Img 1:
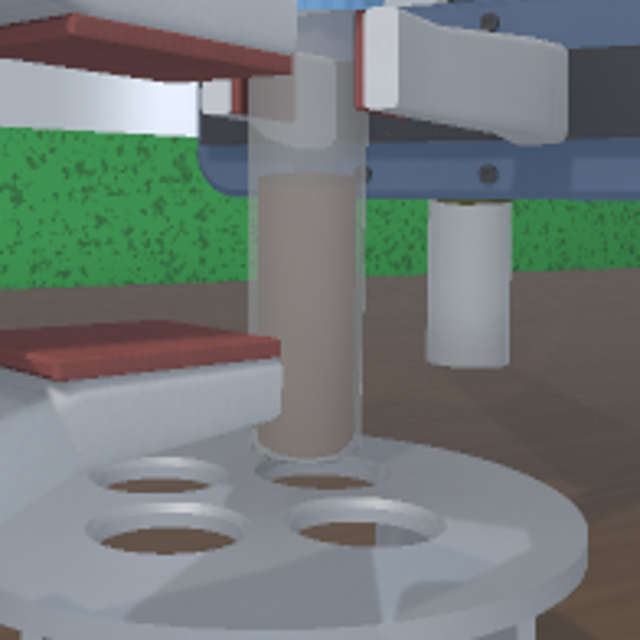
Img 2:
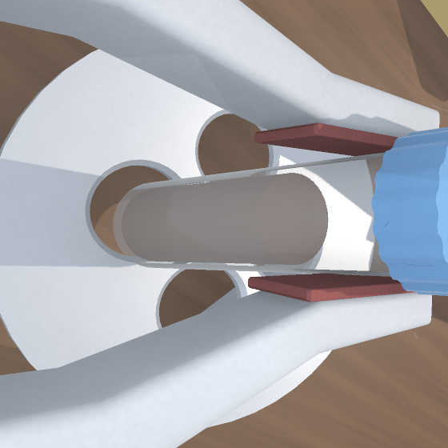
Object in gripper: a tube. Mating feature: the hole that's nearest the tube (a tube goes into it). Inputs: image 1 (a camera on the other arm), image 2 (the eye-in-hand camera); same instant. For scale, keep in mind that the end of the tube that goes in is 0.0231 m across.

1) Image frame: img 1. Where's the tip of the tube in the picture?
(304, 444)
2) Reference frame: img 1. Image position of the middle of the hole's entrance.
(322, 470)
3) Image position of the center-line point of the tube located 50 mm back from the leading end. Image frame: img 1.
(307, 207)
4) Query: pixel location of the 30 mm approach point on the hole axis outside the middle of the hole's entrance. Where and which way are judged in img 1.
(324, 325)
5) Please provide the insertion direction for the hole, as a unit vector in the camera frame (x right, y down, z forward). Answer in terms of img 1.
[-0.01, 1.00, -0.01]
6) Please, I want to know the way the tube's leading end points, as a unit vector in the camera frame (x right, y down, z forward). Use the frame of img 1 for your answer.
[0.00, 0.99, 0.17]
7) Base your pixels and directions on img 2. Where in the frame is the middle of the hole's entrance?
(142, 211)
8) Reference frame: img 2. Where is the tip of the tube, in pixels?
(154, 225)
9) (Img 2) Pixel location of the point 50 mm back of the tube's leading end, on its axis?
(277, 219)
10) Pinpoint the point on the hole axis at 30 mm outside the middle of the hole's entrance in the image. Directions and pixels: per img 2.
(187, 214)
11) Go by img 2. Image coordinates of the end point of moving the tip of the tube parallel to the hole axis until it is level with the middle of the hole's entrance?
(147, 224)
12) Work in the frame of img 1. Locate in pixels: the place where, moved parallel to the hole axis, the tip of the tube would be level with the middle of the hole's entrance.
(304, 469)
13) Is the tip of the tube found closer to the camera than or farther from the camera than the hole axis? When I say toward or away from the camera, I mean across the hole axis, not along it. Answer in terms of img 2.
Farther
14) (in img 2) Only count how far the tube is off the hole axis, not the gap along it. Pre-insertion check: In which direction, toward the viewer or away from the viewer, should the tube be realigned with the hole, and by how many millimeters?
Toward the viewer, 1.6 mm
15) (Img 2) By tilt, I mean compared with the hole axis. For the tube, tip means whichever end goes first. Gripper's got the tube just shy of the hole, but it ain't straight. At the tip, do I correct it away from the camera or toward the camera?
Away
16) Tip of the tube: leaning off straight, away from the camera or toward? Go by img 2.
Toward
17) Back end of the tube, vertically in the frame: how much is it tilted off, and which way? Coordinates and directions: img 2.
5°, up
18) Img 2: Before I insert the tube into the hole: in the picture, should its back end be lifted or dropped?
Dropped
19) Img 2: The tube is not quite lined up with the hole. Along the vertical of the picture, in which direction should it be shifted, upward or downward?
Upward
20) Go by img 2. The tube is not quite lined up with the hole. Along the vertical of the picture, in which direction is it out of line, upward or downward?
Downward
